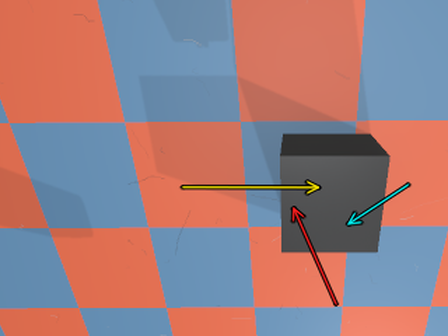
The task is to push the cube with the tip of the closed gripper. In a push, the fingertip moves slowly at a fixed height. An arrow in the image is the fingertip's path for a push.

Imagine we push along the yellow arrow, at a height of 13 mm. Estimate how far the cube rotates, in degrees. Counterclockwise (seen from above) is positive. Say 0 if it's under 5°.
0

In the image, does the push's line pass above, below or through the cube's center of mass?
Through it

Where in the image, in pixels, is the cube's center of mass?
(328, 190)

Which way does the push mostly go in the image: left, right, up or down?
right

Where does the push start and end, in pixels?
From (182, 187) to (318, 187)
